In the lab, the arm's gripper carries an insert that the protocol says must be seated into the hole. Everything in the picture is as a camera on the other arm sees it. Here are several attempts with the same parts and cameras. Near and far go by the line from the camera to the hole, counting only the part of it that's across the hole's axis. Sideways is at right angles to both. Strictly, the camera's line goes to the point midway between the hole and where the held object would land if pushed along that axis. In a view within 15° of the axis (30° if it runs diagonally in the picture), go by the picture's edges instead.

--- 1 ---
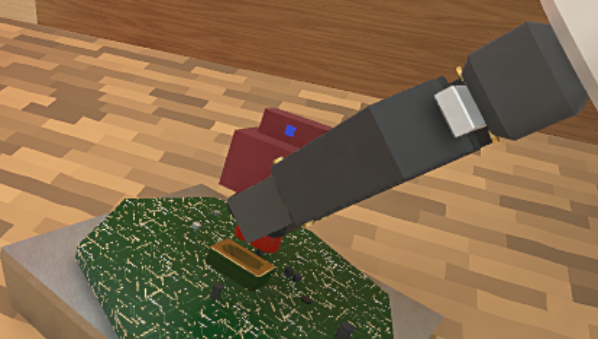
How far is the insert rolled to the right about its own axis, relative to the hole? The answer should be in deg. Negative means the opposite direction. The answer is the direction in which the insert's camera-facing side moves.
0
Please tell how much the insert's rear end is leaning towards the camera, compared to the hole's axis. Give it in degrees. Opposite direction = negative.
-3
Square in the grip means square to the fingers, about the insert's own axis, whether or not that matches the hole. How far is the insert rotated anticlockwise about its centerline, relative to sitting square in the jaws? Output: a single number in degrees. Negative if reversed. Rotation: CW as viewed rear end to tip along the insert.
0
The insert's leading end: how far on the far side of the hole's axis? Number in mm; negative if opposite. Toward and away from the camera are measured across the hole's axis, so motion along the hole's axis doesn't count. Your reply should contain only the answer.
-1
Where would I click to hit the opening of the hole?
[242, 256]
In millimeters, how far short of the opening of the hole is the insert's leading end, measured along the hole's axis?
11 mm

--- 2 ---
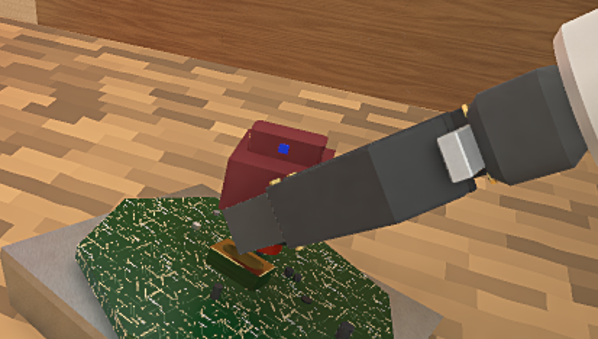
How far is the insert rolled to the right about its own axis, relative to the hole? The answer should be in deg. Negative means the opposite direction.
+19
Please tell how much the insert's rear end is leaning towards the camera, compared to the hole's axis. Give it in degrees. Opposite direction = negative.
+10
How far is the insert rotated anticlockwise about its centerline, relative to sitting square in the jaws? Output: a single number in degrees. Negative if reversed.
+19
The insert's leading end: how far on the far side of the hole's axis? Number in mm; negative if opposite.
+5
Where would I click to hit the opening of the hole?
[242, 256]
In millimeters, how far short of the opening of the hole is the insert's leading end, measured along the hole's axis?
7 mm

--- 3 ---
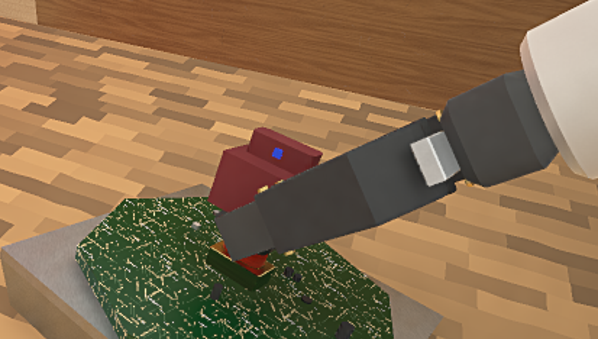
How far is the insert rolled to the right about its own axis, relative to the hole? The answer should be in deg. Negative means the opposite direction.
0
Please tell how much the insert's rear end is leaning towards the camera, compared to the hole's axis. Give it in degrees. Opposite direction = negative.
0
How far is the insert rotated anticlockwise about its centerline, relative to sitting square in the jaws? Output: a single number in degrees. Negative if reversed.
0
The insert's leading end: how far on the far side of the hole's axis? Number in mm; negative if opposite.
0
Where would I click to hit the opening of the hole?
[242, 256]
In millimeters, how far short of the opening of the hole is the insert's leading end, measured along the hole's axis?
0 mm

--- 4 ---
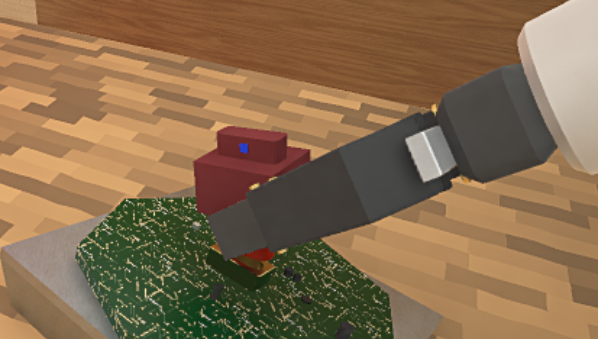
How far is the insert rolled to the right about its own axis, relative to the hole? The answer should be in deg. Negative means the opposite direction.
0
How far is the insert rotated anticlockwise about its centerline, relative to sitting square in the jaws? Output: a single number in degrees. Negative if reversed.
-2
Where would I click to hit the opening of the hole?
[242, 256]
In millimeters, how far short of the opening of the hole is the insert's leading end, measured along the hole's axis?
4 mm

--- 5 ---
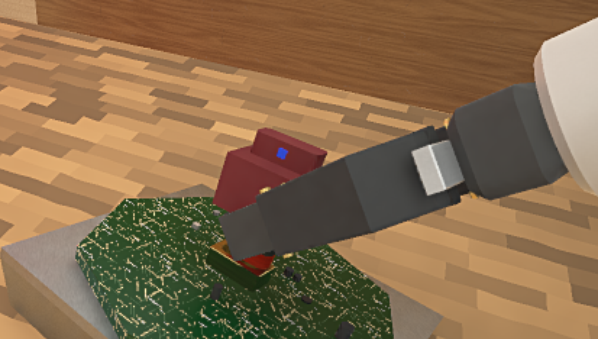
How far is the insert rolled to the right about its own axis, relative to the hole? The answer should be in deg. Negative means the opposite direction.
0
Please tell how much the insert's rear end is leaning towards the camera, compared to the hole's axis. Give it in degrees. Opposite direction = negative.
0
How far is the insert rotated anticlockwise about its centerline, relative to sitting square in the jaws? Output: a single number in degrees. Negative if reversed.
+5
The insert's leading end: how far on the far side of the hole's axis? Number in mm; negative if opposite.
-1
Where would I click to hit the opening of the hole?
[242, 256]
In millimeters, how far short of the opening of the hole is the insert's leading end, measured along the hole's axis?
1 mm

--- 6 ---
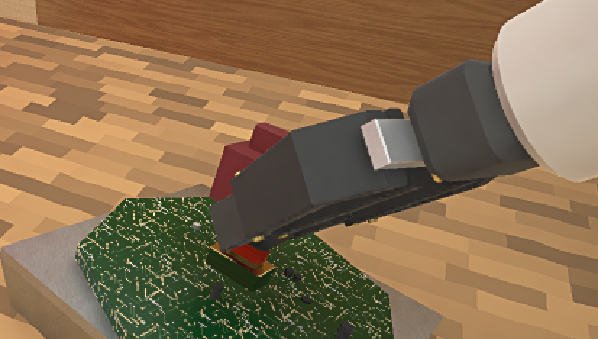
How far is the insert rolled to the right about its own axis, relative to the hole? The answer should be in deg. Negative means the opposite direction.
0
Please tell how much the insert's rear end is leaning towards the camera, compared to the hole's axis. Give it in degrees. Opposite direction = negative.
0
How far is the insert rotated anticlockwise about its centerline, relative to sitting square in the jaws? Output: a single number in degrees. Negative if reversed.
+16
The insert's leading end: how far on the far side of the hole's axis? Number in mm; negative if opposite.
0
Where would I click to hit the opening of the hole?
[242, 256]
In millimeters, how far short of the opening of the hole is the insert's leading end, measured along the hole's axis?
2 mm

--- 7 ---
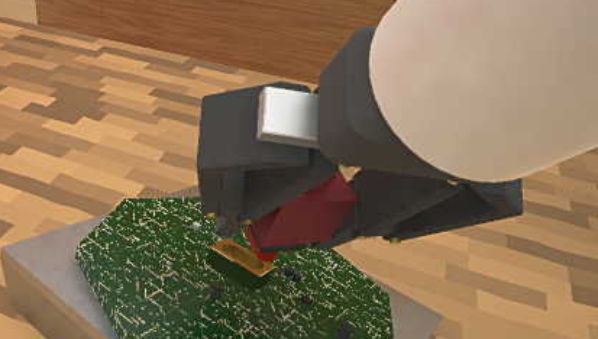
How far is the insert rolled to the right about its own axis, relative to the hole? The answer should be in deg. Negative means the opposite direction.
-32
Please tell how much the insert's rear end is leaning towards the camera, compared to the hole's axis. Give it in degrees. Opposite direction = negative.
+20
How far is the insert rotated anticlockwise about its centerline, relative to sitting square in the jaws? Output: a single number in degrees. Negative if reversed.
+14
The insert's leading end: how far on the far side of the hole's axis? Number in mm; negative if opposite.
-2
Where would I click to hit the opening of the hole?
[242, 256]
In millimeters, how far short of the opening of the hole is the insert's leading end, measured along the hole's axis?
12 mm

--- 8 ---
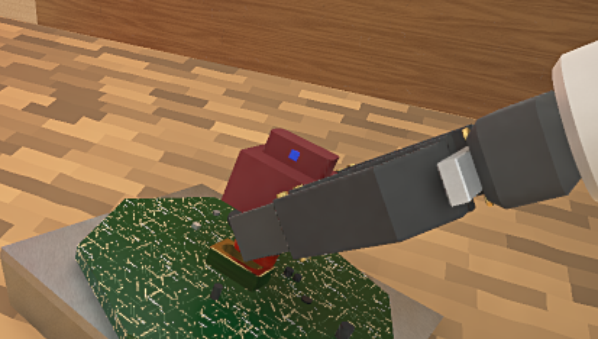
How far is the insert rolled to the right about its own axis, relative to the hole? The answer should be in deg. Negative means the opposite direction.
0
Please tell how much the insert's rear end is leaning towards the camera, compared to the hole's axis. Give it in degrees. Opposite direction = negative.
+1
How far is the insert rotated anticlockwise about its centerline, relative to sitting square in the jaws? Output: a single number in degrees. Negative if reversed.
0
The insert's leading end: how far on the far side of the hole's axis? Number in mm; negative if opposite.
+4
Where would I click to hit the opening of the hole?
[242, 256]
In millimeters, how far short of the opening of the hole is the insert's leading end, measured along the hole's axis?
1 mm
